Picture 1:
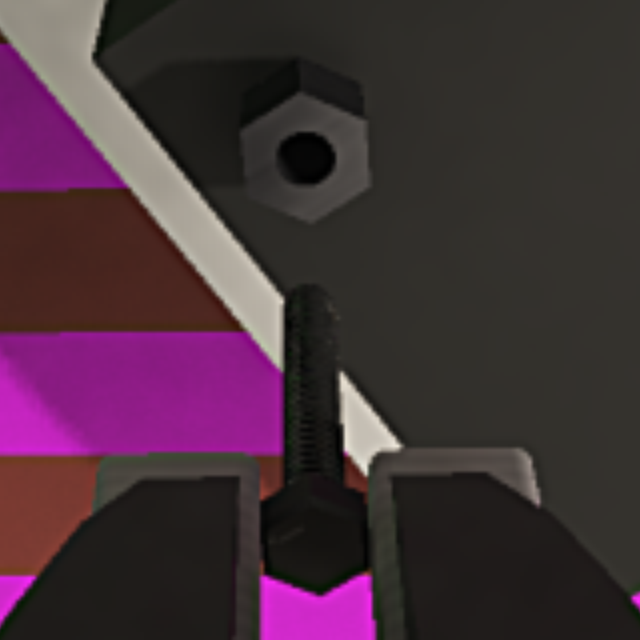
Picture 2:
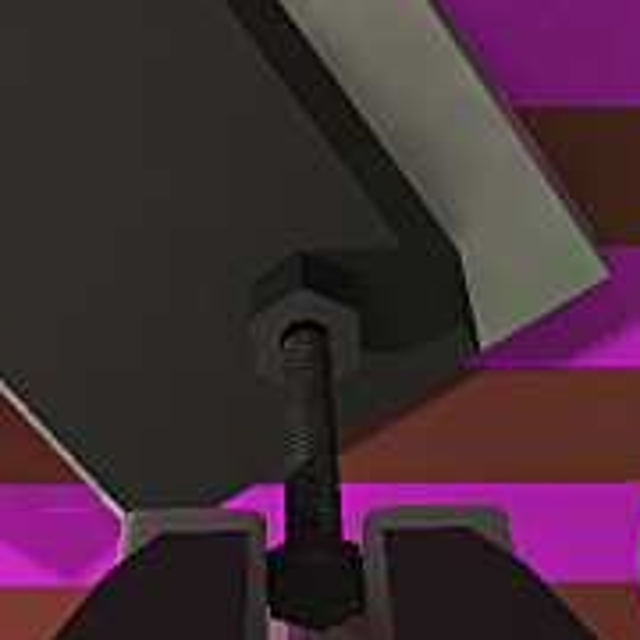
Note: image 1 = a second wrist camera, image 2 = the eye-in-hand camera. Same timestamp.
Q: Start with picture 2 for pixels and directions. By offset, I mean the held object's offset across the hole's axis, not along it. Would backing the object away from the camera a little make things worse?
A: No
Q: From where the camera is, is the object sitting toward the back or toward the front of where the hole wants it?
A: front
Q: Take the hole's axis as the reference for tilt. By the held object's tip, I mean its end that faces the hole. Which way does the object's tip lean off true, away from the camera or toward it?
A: Toward
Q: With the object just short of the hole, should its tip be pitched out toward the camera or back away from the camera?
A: Back away from the camera
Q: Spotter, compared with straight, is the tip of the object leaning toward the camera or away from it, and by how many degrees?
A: Toward the camera, 2°
